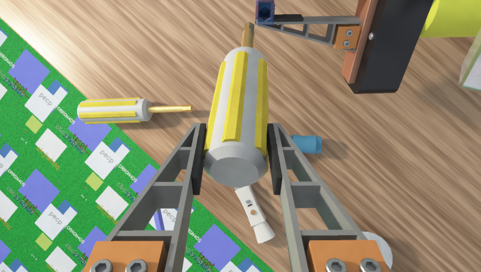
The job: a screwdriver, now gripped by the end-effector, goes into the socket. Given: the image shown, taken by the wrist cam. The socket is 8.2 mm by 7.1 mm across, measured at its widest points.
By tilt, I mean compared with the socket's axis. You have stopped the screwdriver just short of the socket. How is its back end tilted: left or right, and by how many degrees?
Left, 3°
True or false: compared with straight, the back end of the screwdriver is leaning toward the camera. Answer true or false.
false
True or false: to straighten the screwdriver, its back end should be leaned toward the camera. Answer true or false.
true
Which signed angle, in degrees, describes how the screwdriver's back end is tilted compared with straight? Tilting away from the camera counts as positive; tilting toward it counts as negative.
+5°
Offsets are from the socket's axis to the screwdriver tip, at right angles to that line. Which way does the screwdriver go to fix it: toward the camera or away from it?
Toward the camera, 7 mm.
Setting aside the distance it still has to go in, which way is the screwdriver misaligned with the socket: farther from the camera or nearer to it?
Farther
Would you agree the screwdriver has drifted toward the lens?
No
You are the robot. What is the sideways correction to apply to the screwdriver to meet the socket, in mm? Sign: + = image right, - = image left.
+11 mm
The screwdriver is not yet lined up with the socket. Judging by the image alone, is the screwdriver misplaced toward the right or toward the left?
Toward the left
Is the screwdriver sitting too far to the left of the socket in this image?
Yes
